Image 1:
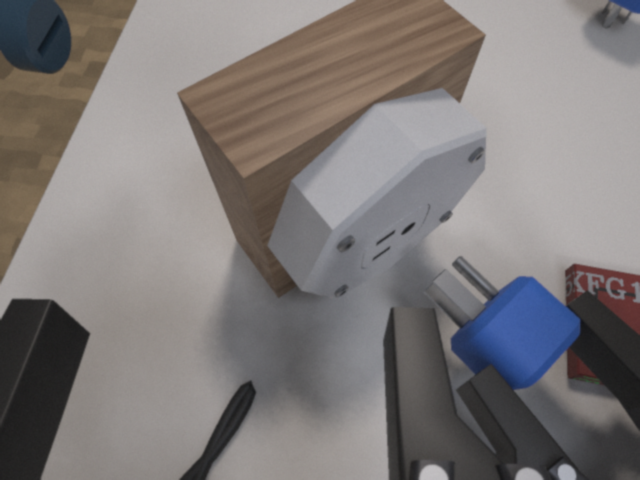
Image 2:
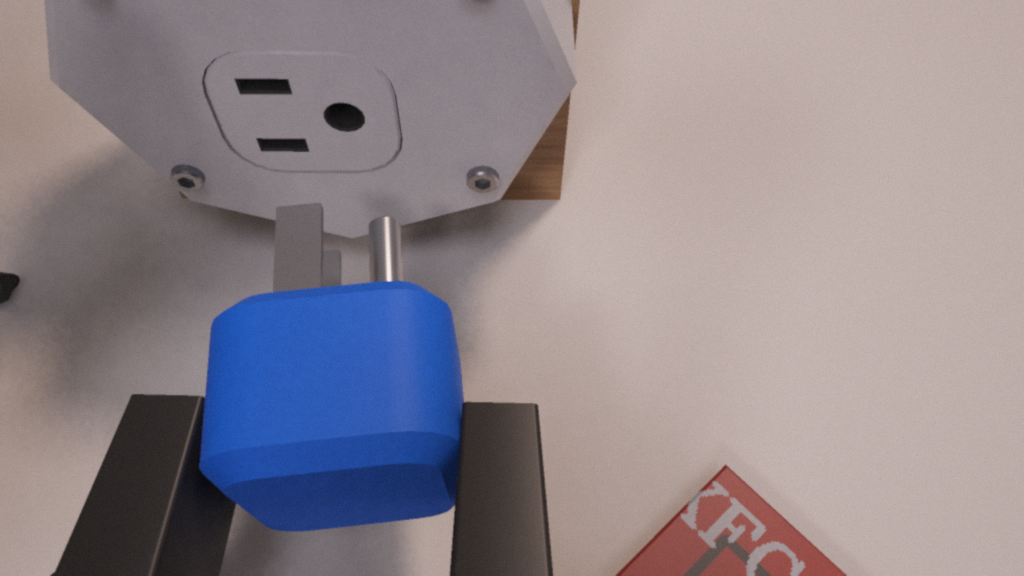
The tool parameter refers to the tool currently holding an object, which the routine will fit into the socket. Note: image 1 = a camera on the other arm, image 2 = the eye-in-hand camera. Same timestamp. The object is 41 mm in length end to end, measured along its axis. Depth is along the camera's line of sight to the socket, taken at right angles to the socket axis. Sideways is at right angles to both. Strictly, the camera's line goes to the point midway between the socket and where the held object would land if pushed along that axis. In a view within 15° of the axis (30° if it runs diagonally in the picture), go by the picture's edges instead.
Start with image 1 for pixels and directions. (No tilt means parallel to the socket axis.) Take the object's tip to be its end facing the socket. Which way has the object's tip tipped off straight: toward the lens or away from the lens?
Toward the lens, by 6°.

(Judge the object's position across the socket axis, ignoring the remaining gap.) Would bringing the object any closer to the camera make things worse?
No

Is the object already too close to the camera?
No

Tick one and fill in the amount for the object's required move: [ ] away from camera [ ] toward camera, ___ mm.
Toward camera, 6.9 mm

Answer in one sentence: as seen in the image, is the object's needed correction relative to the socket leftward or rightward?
Its needed correction is leftward.

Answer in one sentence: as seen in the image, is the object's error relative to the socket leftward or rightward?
Its error is rightward.

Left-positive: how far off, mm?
-4.9 mm

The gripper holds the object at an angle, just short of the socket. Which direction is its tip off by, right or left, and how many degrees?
Left, 4 degrees

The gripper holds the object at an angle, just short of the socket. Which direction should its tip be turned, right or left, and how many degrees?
Right, 4 degrees
